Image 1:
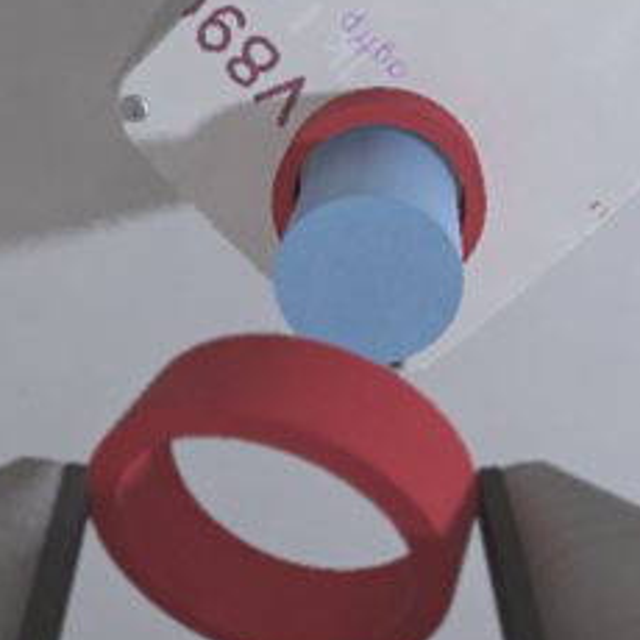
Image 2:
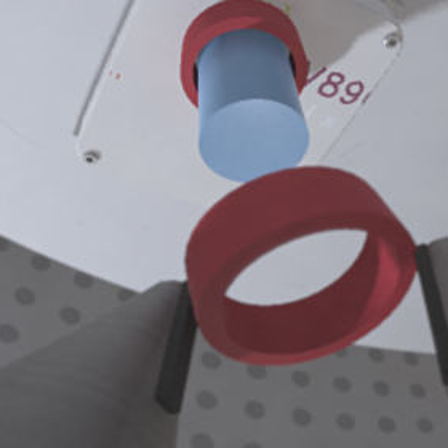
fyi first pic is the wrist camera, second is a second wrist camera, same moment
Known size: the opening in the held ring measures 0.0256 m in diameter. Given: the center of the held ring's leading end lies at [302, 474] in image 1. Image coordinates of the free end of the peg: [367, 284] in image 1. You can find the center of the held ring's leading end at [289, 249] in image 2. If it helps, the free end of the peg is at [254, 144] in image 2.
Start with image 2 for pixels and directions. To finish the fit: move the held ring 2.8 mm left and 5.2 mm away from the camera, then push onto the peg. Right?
Not yet. Tilt the held ring's rear end 10.2° left and 7.4° away from the camera, pivoting on its leading end. Then make that move, and slide it straight on.
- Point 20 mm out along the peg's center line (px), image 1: [355, 369]
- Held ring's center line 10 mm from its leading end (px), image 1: [262, 549]
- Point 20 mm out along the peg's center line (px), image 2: [265, 217]
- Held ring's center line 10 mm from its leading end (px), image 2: [312, 295]
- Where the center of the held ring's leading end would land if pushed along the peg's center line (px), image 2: [264, 122]
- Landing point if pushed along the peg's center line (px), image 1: [336, 316]
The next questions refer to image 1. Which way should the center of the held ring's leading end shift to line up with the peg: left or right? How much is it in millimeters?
3.0 mm right
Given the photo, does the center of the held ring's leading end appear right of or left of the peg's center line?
Left
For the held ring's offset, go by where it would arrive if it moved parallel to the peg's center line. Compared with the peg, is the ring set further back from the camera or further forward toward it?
Further back
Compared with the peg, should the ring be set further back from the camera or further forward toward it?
Further forward
